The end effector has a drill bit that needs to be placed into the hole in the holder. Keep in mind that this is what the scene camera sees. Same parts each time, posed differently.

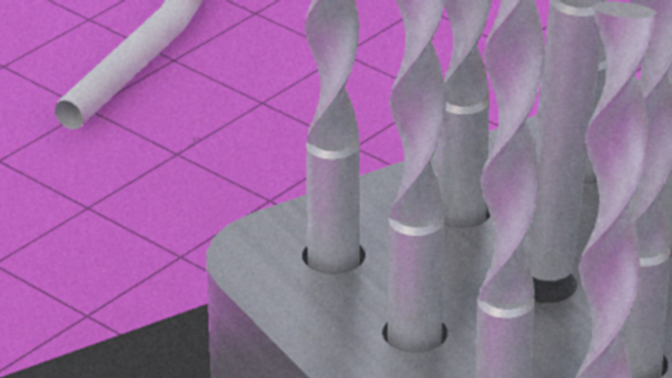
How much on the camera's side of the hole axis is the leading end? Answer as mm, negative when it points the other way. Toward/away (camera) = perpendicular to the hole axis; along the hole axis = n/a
-0.1
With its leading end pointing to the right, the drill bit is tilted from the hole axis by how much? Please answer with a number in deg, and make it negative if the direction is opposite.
-4
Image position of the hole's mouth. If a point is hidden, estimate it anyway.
(545, 284)

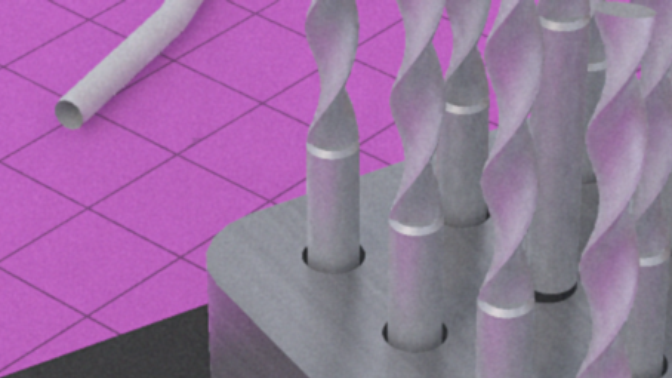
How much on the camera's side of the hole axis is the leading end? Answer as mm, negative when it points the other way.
-0.1
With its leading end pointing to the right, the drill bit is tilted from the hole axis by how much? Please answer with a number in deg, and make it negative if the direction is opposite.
0
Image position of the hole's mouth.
(545, 284)

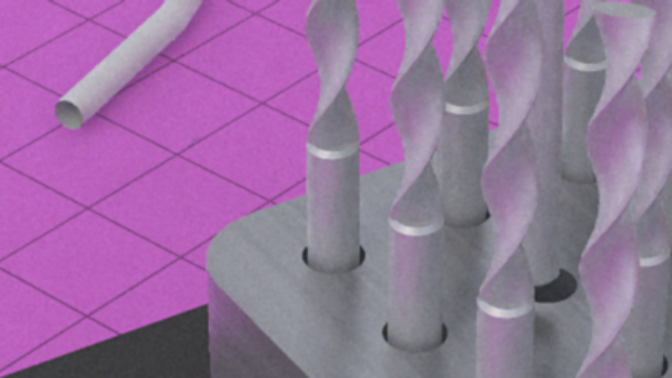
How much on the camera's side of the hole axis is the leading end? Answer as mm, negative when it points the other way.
2.5
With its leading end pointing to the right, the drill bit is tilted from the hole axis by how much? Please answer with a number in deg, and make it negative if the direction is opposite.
1
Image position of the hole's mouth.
(545, 284)

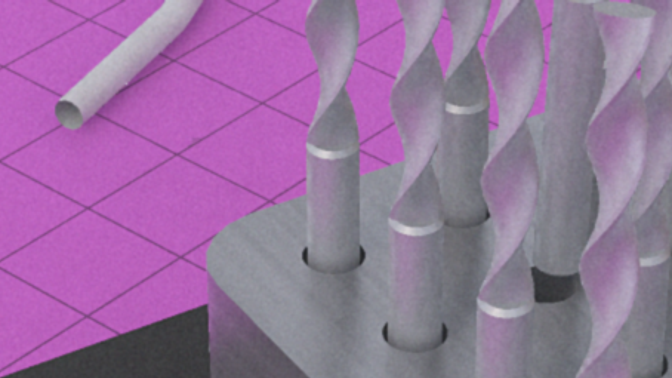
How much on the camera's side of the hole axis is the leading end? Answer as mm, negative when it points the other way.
-1.6
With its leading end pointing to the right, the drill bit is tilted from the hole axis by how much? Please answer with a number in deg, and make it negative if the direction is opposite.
-2
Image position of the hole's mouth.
(545, 284)

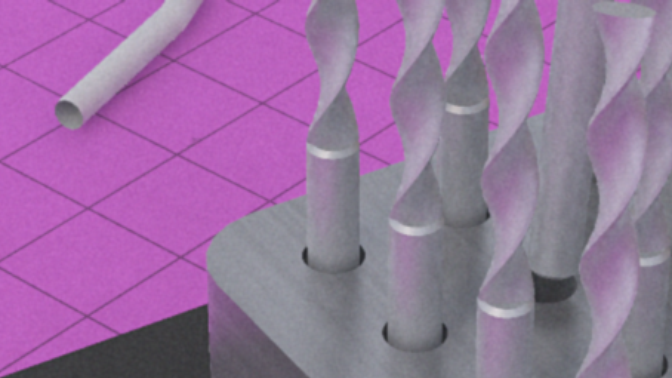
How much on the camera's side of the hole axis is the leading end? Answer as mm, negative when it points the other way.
0.9
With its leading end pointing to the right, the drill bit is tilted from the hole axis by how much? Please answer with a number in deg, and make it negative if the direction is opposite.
-4
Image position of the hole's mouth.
(545, 284)

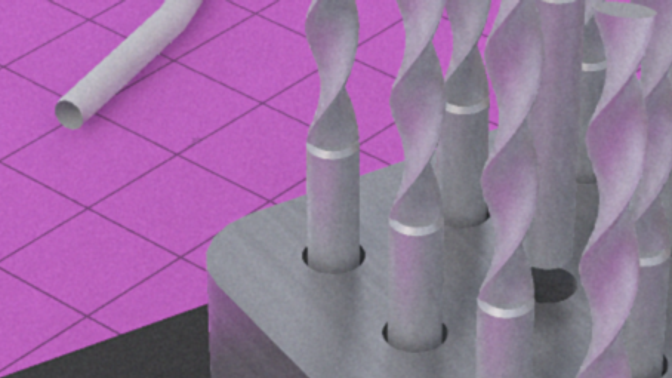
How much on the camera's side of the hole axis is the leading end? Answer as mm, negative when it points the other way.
0.0
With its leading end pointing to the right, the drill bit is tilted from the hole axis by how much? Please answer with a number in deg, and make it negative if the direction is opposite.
0
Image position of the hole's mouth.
(545, 284)

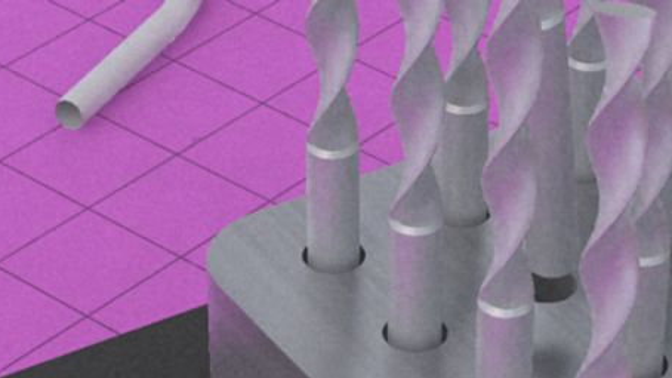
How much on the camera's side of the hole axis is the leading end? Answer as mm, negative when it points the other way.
3.7
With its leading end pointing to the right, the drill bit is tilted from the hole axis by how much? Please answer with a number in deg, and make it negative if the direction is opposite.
5
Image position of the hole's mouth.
(545, 284)

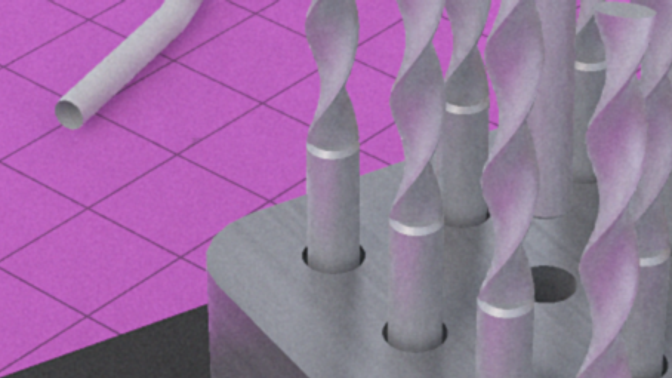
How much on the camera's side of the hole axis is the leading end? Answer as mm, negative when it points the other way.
2.9
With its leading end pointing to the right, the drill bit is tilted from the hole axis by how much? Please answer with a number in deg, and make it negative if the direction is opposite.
1
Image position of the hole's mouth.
(545, 284)
